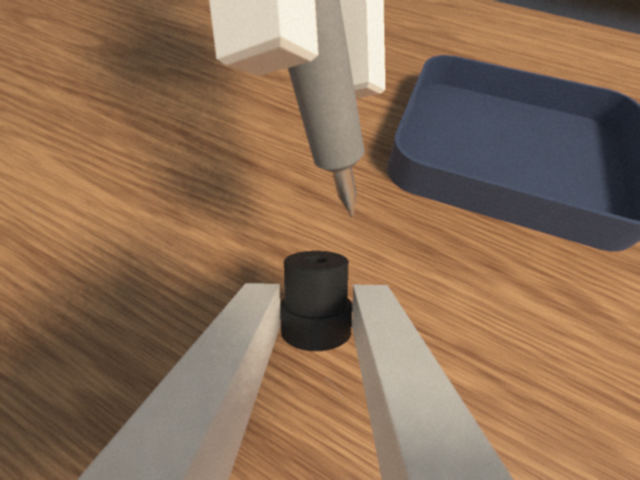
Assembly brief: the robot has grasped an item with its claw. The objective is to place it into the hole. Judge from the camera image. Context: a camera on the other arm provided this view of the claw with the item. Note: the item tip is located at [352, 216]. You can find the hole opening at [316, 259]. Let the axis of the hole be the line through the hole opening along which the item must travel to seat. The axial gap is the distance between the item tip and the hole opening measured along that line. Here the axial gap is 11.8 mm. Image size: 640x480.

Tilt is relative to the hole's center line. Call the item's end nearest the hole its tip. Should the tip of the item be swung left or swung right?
It should be swung left.
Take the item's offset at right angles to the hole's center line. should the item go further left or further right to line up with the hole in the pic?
further left
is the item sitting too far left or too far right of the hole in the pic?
too far right
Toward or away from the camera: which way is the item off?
Away from the camera
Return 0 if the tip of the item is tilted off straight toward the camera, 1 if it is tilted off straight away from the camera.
1
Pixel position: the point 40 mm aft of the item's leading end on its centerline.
[320, 73]
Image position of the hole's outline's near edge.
[315, 262]
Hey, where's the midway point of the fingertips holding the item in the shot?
[318, 82]
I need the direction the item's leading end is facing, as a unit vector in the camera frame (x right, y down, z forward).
[0.24, 0.72, 0.65]
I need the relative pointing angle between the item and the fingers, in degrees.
31 degrees
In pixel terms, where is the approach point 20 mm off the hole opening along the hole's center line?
[316, 190]
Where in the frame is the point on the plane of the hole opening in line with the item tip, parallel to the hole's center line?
[351, 254]
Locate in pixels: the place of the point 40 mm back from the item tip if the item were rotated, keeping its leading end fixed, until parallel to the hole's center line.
[356, 67]
